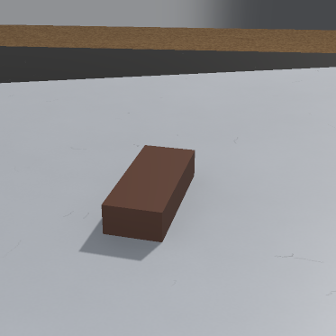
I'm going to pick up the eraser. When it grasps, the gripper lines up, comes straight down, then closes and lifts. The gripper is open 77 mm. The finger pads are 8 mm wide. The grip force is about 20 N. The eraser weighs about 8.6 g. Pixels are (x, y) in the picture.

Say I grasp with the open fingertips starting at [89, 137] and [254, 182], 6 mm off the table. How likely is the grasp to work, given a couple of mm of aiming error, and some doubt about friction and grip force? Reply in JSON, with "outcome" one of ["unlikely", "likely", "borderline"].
{"outcome": "unlikely"}
